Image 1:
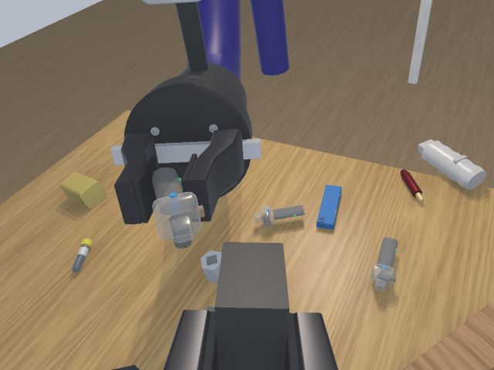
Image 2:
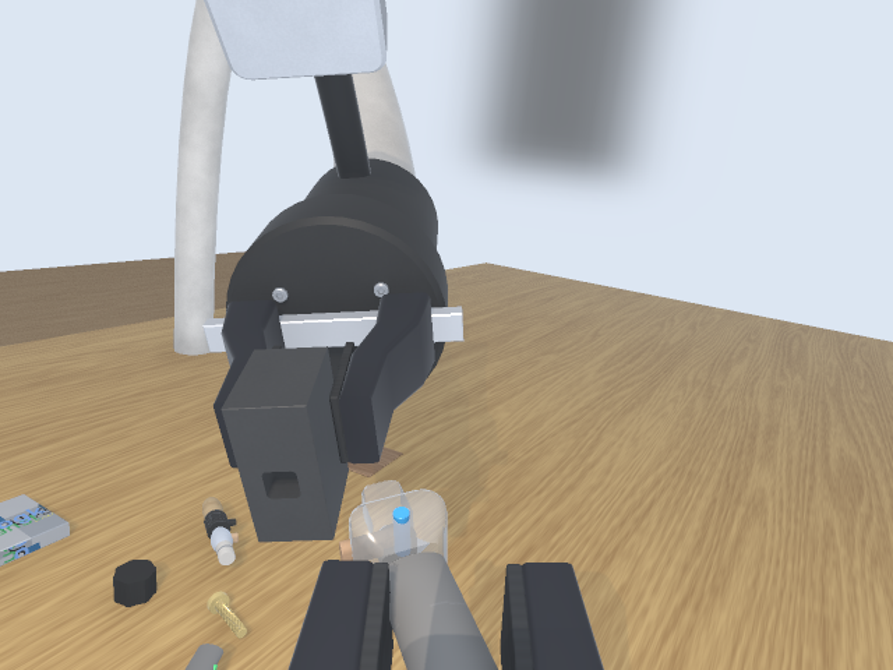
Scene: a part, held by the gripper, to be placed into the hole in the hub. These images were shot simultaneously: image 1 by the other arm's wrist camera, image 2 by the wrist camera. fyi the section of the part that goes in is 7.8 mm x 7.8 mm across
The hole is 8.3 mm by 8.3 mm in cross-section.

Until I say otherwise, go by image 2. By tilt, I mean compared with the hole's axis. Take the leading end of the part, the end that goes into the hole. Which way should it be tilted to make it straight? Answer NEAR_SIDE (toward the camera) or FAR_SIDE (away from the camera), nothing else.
NEAR_SIDE
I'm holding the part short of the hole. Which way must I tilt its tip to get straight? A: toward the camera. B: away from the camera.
A
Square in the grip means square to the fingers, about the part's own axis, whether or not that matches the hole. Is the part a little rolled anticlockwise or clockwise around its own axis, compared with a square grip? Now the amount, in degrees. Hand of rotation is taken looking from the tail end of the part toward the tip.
0°
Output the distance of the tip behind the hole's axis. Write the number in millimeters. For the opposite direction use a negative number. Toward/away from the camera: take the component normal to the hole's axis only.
-19.3
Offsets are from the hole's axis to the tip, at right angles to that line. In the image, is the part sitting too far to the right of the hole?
Yes
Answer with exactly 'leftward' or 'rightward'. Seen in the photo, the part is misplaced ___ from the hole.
rightward
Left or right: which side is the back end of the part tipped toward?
Right
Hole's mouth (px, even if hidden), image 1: (252, 292)
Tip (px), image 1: (184, 235)
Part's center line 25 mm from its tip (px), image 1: (173, 202)
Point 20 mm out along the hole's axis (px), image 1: (253, 253)
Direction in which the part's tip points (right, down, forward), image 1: [0.34, 0.46, -0.82]
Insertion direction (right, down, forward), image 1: [-0.03, 0.50, -0.87]
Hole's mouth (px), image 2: (281, 485)
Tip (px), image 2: (379, 494)
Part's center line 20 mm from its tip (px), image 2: (409, 567)
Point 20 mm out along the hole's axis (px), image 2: (258, 551)
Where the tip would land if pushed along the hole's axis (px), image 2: (386, 442)
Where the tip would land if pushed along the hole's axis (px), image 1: (175, 266)
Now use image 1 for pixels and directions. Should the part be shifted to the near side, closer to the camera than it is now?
No
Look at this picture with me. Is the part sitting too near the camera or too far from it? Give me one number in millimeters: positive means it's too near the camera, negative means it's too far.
+7.4 mm
